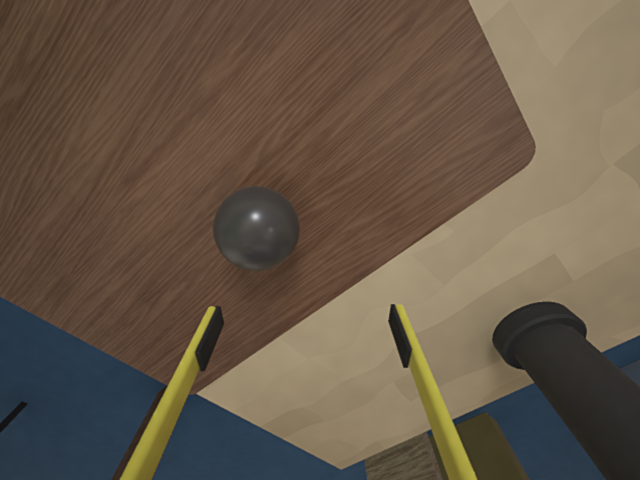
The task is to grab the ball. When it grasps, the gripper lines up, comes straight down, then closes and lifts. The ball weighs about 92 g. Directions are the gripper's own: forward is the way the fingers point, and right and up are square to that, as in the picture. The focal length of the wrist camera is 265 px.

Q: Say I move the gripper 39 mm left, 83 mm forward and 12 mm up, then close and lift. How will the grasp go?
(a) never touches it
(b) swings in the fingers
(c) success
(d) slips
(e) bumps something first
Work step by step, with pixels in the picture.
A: Open fingertips: [200, 216] and [306, 215]
Their height above the table: 50 mm
Way in: clear.
The fingers overlap it by 13 mm from their tips.
They meet a corner or a slope.
That's too steep for friction to hold.
Answer: d
